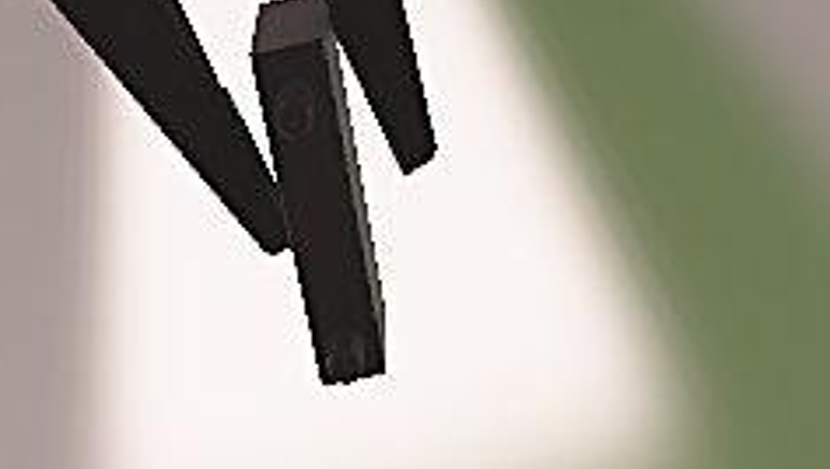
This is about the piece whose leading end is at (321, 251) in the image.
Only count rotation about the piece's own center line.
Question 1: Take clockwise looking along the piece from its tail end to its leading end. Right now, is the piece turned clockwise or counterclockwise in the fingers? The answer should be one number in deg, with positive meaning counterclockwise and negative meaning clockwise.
19
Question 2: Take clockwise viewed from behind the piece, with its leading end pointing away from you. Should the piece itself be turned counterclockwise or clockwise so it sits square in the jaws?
clockwise
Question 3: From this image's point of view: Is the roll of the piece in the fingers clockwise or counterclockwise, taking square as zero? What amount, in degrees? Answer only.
clockwise, 19 deg
